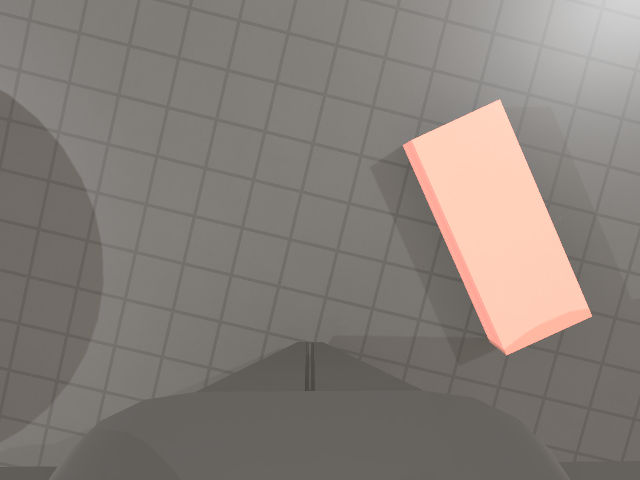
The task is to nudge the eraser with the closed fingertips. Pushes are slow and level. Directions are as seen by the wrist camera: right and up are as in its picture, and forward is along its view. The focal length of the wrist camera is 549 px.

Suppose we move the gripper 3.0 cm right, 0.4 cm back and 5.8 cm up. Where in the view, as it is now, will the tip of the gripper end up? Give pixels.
(433, 130)

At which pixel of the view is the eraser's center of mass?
(494, 228)

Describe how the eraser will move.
It slides, and turns clockwise by about 20° (seen from above).

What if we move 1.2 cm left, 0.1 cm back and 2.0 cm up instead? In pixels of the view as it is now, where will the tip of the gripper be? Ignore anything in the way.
(261, 287)
